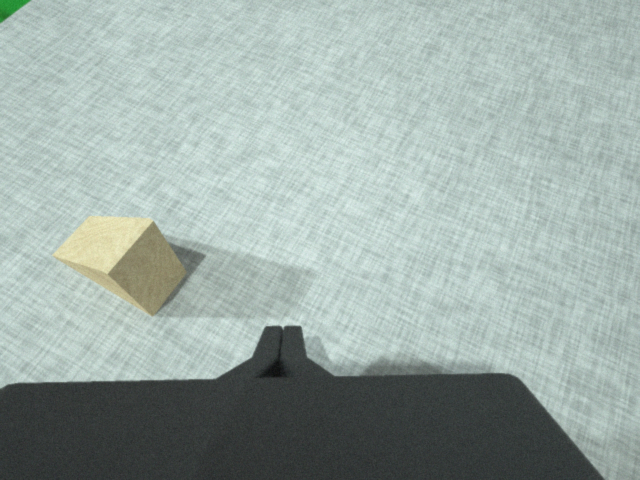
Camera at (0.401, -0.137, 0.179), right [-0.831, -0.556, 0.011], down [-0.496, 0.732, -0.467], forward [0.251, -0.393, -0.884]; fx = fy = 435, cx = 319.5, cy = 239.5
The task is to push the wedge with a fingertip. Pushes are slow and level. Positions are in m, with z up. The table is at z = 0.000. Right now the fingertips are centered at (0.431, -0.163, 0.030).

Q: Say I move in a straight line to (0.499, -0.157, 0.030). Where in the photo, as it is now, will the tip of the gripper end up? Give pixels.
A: (129, 255)

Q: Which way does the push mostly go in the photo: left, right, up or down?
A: left

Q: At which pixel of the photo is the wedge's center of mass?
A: (121, 258)

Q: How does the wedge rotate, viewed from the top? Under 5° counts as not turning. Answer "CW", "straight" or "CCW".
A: straight
